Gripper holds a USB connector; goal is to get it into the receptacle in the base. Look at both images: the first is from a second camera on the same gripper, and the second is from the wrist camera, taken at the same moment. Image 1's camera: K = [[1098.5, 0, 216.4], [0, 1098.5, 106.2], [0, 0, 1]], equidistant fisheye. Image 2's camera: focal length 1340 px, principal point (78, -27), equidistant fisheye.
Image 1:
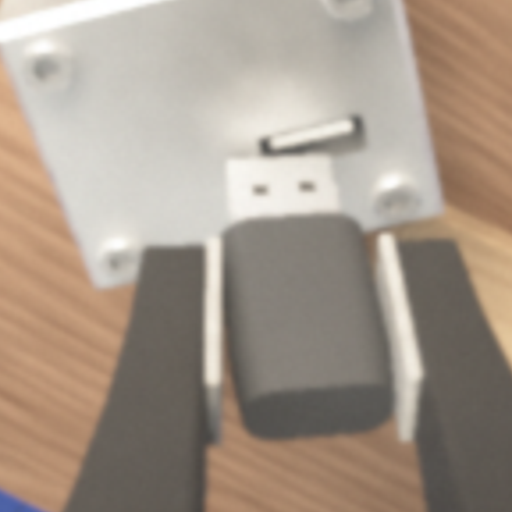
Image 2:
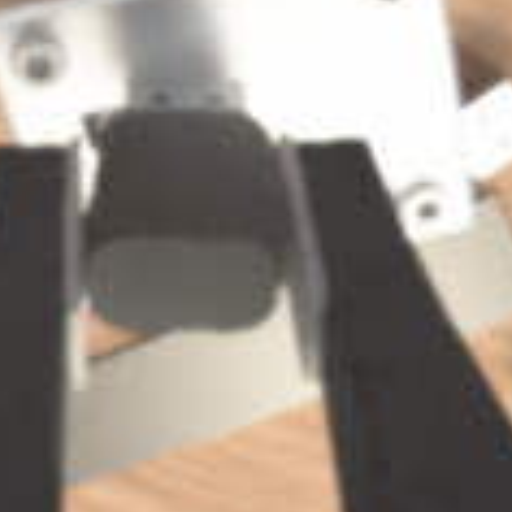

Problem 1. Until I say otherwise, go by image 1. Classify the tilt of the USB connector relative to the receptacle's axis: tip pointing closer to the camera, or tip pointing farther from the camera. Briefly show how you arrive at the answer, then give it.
If it were straight, the USB connector would be seen about 32° from end-on
It's seen about 41° from end-on
Its back end leans 41 - 32 = 9° farther from the camera, so its tip points closer to the camera
So: closer

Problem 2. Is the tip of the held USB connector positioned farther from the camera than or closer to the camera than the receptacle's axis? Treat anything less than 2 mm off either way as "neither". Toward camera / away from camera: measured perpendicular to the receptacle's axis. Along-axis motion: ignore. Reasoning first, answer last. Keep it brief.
Image 1: tip at (277, 170), receptacle at (313, 143)
Image 2: tip at (186, 98), receptacle at (143, 120)
Let g be the gap along the axis, d the offset away from image 1's camera, and s the offset to the right in image 1
s ≈ -4.6 mm
In image 1 it looks 2.5 mm out along the axis: 0.52 g + 0.85 d + 0.03 s = 2.5
In image 2 it looks -1.9 mm out along the axis: 0.55 g - 0.84 d + 0.05 s = -1.9
Solving: g = 0.9 mm, d = 2.6 mm
So: farther

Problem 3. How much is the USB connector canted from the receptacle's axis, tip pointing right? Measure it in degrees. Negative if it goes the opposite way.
-3

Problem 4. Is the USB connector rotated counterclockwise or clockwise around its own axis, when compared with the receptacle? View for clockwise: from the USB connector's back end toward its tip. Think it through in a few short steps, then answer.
Across its tip, its midline runs from (226, 173) to (327, 167)
Matched to the receptacle, that would run from (228, 182) to (326, 158)
So it's rolled about 14° clockwise
So: clockwise

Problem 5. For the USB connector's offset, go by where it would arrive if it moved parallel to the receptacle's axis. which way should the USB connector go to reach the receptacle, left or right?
right

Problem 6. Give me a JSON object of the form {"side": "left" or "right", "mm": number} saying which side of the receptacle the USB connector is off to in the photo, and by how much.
{"side": "left", "mm": 4.6}

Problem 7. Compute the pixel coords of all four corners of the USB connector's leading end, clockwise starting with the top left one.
(226, 159), (328, 152), (326, 181), (227, 187)

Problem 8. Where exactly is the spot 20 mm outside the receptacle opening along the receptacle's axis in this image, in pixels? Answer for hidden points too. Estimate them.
(328, 244)

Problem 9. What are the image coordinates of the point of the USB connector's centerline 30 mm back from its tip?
(311, 368)

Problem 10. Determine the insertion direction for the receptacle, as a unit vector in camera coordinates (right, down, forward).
[0.00, -0.48, 0.88]

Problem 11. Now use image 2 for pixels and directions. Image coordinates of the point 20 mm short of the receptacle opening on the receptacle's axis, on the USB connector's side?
(150, 243)

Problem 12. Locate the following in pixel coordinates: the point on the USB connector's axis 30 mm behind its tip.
(183, 249)

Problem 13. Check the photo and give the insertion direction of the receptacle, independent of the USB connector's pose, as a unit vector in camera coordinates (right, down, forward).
[0.01, -0.45, 0.89]

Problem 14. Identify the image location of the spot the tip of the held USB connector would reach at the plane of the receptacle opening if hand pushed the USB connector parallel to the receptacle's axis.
(186, 93)

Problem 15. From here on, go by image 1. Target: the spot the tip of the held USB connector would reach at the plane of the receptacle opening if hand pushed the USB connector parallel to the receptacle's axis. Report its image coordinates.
(277, 166)

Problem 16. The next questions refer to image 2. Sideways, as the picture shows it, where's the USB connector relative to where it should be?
Too far right
